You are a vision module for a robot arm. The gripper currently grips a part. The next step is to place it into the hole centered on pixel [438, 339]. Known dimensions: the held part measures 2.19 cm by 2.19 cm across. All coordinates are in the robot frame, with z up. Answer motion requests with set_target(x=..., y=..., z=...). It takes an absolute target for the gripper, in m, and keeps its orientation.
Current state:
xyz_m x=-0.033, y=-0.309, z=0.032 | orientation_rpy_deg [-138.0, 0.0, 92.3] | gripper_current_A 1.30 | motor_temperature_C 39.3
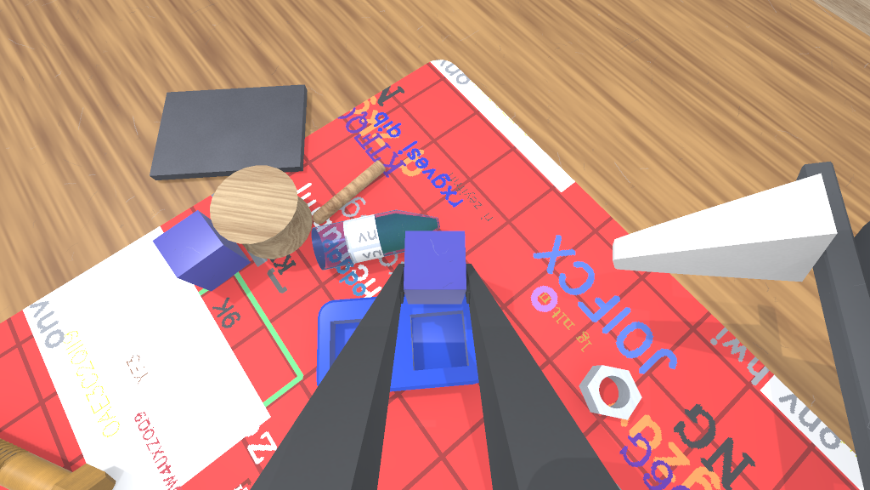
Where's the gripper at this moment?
x=-0.033, y=-0.309, z=0.032
